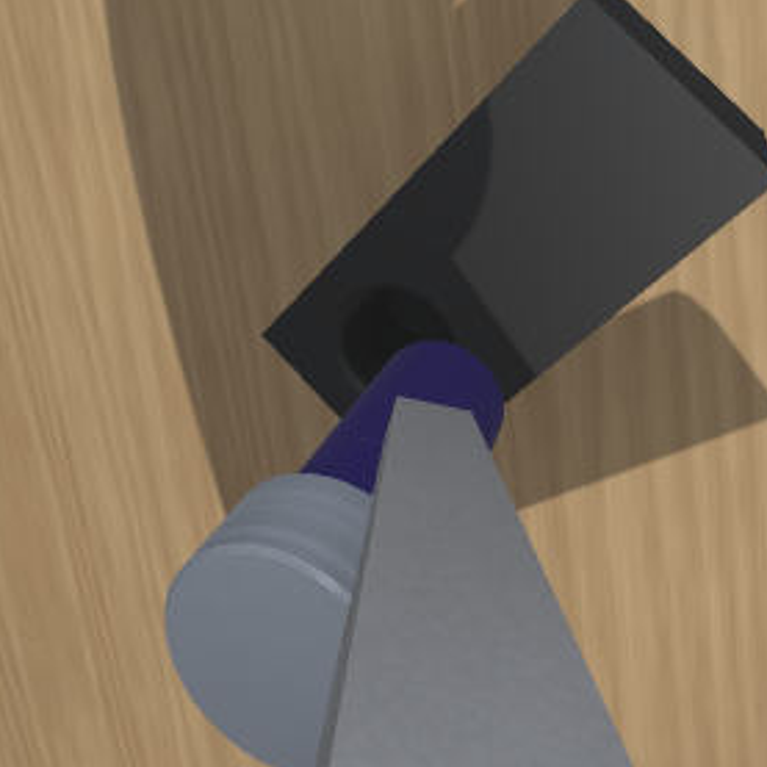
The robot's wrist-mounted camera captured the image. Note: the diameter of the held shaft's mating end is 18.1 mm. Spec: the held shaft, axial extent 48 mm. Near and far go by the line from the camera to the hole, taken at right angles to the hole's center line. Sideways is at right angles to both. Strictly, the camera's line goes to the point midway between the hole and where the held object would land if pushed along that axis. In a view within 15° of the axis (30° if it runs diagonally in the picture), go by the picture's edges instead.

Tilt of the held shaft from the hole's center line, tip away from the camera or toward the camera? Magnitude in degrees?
0°
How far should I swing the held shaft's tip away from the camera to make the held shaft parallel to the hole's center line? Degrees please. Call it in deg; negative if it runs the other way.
0
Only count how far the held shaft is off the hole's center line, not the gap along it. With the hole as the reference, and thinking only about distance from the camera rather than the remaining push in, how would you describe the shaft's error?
Closer to the camera than the target
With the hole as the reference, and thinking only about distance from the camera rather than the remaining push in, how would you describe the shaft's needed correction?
Further from the camera
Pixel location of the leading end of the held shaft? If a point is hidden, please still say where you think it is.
[442, 397]
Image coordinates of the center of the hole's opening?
[394, 348]
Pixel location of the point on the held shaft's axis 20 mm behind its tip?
[391, 479]
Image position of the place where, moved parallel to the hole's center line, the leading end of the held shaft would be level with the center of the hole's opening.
[475, 344]
